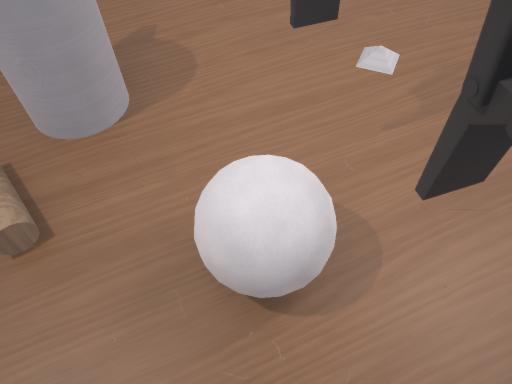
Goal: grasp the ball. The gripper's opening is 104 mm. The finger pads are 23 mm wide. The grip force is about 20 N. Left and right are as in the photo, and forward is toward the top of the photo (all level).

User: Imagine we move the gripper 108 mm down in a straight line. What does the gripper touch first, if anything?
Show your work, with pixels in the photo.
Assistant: Path of the gripper's tip: [368, 87] to [334, 229]
Height above the table: 96 mm to -12 mm
After 97 mm, a finger hits the table at [400, 290].
Answer: The table
